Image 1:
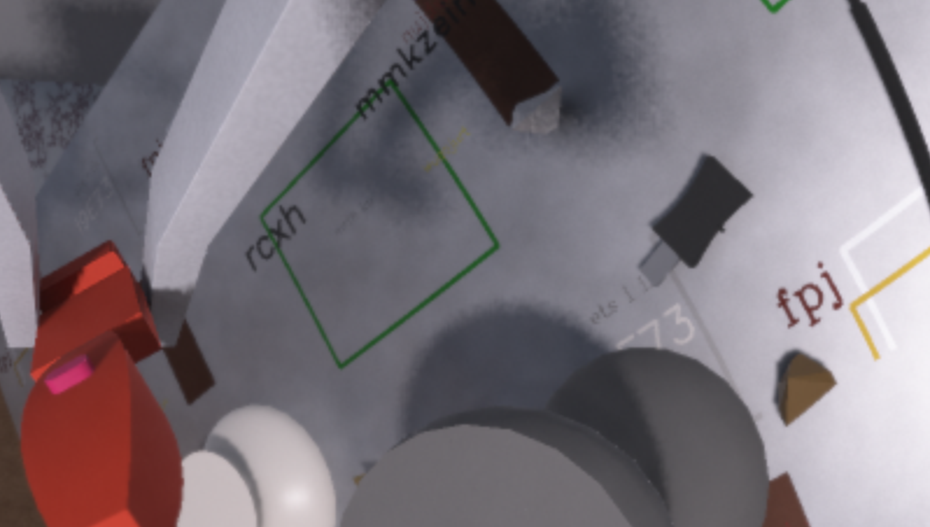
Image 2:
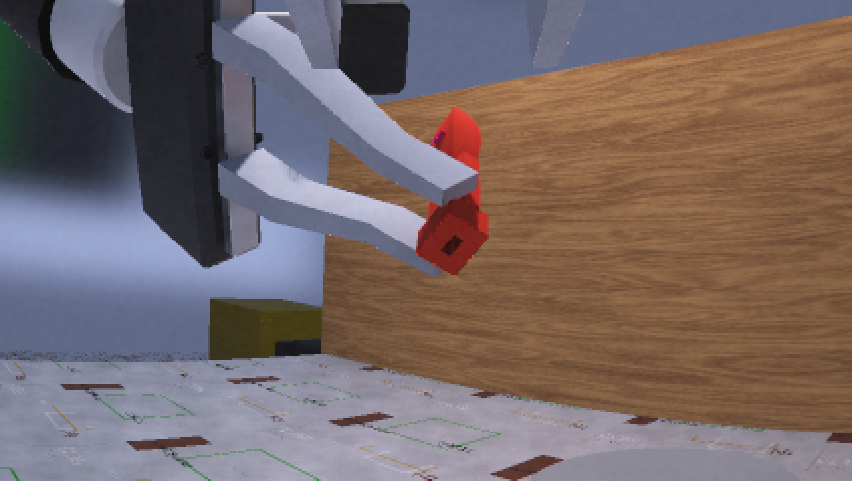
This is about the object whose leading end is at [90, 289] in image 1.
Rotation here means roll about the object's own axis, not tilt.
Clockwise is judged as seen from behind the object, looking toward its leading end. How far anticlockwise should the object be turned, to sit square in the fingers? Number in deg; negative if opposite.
-30
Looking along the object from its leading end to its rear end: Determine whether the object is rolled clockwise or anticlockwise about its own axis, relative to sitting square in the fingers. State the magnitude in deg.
30° clockwise
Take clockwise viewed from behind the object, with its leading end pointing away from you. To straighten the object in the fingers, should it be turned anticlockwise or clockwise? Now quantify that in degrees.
30° clockwise
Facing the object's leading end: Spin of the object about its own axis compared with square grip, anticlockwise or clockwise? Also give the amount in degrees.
30° clockwise
